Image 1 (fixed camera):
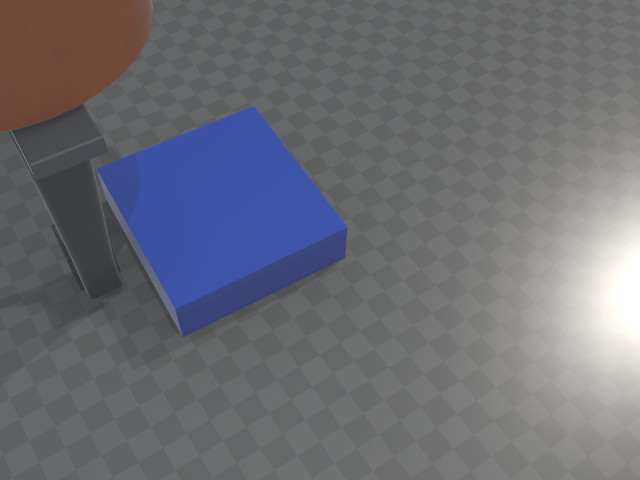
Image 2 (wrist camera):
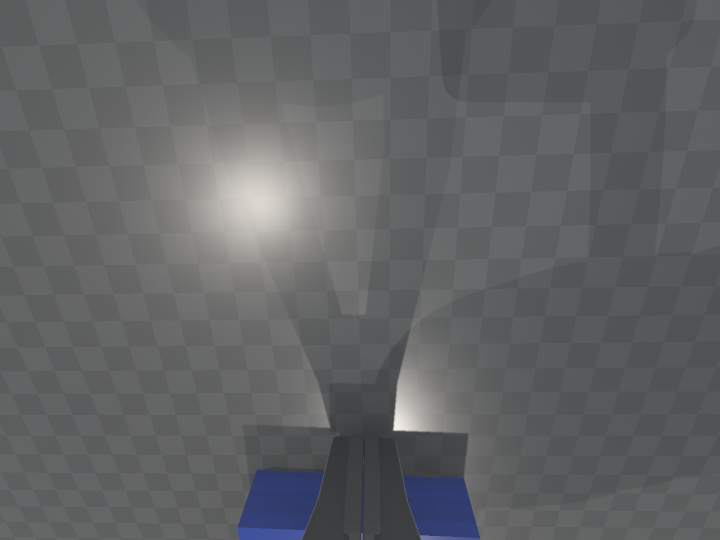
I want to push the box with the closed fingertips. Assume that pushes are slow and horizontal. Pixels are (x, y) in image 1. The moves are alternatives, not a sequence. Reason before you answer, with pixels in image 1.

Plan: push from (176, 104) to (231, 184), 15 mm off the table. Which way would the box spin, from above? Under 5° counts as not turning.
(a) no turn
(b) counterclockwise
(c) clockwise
Center of mass: (220, 213)
Looking along the push, its line passes 9 mm left of the center of mass.
Pushing on the left turns it clockwise.
Answer: c

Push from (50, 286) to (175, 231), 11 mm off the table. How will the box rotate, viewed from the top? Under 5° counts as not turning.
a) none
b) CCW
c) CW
Center of mass: (220, 213)
Looking along the push, its line passes 1 mm left of the center of mass.
That leaves almost no lever to turn it.
Answer: a

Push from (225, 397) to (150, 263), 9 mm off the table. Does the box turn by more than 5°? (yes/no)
Center of mass: (220, 213)
Looking along the push, its line passes 35 mm left of the center of mass.
Pushing on the left turns it clockwise.
Answer: yes

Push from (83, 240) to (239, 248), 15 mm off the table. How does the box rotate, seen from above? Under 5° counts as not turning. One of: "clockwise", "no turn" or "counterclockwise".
Center of mass: (220, 213)
Looking along the push, its line passes 20 mm right of the center of mass.
Pushing on the right turns it counterclockwise.
Answer: counterclockwise

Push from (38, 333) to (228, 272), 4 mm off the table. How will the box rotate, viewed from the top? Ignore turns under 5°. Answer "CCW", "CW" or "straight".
Center of mass: (220, 213)
Looking along the push, its line passes 25 mm right of the center of mass.
Pushing on the right turns it counterclockwise.
Answer: CCW
